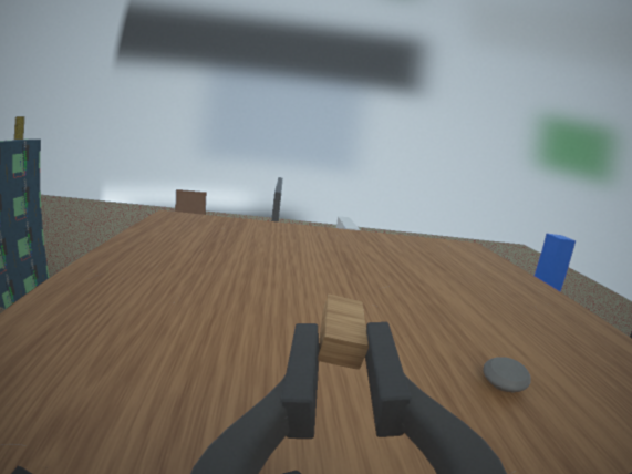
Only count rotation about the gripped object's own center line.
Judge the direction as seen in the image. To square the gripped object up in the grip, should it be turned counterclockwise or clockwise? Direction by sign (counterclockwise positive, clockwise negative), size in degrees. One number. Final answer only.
15
